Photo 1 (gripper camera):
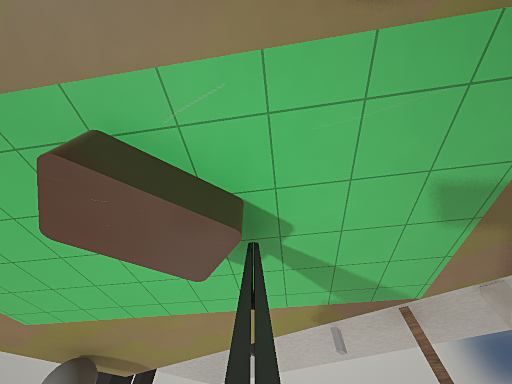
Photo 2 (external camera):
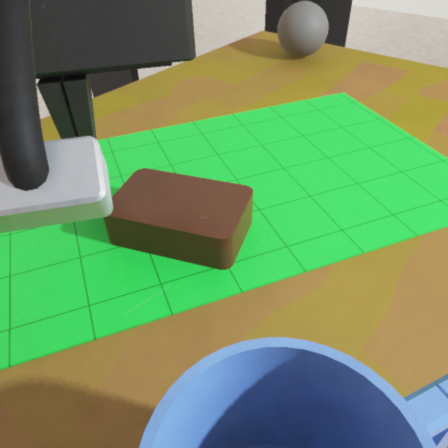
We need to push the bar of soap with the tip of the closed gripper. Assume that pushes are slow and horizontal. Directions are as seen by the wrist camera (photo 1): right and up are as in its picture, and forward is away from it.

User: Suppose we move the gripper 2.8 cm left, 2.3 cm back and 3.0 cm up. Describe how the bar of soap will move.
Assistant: It slides, and turns counterclockwise by about 20° (seen from above).

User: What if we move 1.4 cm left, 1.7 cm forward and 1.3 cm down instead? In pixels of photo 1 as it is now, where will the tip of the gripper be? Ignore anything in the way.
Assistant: (235, 256)

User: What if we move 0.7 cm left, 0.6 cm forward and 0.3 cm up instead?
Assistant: (244, 239)
